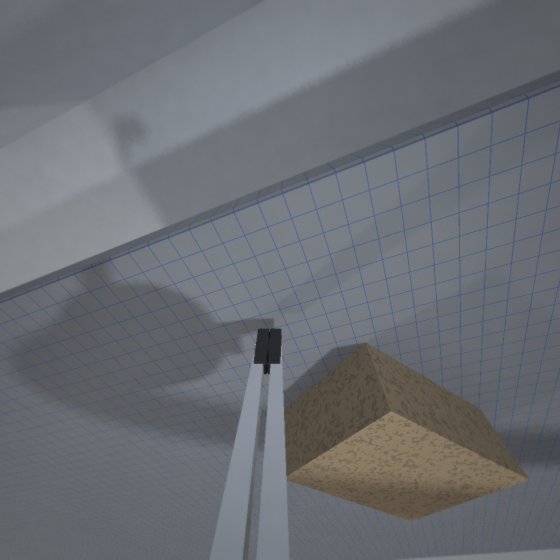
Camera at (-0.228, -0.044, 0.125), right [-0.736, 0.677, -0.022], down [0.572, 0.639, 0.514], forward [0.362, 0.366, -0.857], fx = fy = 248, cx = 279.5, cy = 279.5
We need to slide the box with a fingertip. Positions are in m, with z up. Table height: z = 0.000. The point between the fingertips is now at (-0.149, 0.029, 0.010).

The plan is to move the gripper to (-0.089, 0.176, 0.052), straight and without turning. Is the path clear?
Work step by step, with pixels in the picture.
Path of the gripper's tip: (270, 333) to (341, 515)
Height above the table: 0.010 m to 0.052 m
After 0.069 m, a finger hits the box at (317, 457).
Answer: No
